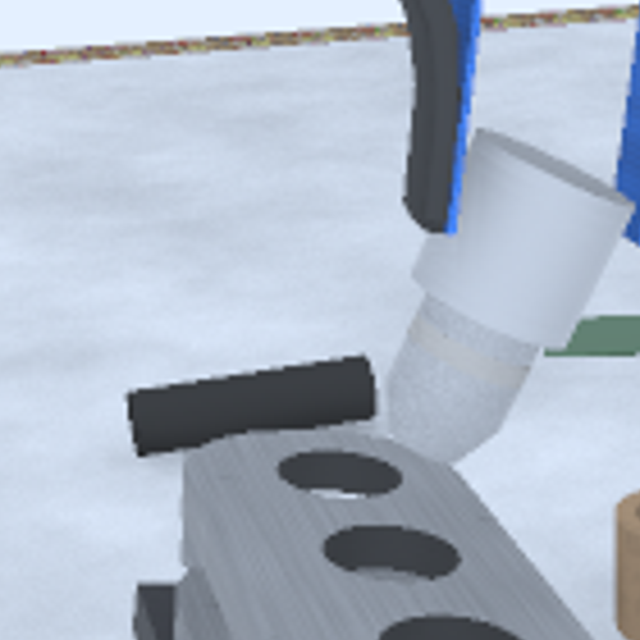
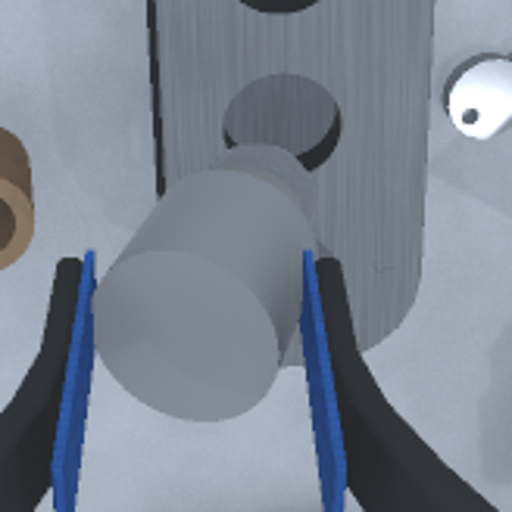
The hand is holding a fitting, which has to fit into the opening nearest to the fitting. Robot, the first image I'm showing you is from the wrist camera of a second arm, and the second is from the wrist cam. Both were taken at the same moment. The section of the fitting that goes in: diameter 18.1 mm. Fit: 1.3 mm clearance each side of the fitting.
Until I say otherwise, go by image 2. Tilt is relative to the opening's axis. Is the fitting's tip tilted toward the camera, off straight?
No.
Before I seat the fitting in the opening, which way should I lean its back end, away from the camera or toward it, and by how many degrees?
Away from the camera, by 5.4 degrees.
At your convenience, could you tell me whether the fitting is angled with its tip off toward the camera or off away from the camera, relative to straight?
Away
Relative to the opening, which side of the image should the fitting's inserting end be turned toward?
Left
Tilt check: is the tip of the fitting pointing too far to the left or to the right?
right
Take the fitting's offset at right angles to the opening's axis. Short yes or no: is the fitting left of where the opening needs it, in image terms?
Yes
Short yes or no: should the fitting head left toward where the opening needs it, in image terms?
No
